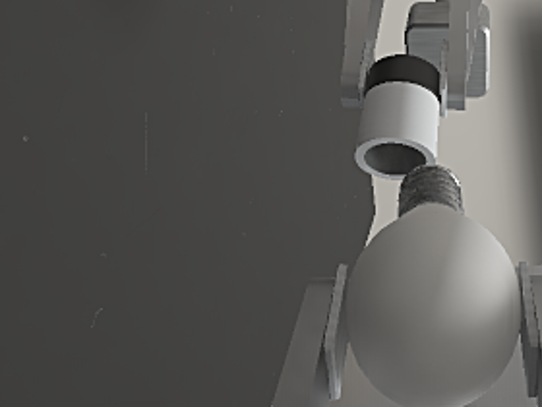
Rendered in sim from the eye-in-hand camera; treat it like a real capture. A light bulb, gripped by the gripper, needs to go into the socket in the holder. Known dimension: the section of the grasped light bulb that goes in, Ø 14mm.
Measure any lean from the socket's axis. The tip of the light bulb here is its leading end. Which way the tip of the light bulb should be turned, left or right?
It should be turned to the right.

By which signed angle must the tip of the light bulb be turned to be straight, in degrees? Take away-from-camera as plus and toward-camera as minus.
-26.7°

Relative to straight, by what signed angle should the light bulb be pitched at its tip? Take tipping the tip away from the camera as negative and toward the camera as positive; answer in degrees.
+26.7°

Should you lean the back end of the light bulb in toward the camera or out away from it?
away

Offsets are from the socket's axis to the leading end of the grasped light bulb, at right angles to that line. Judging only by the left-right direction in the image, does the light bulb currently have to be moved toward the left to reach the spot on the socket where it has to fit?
Yes
